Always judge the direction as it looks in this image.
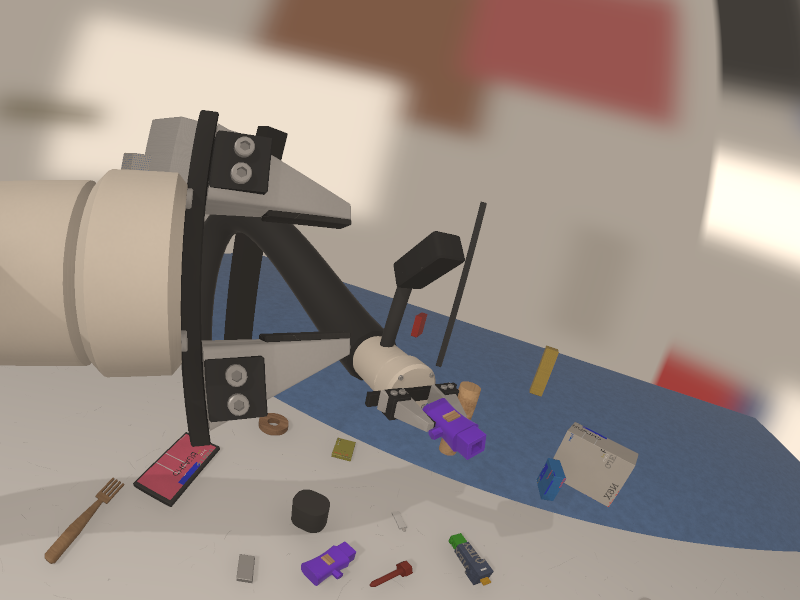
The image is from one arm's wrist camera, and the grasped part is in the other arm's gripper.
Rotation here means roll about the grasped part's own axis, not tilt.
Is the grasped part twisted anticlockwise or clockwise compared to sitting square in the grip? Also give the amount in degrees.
16° anticlockwise

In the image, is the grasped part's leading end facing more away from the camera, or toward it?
toward
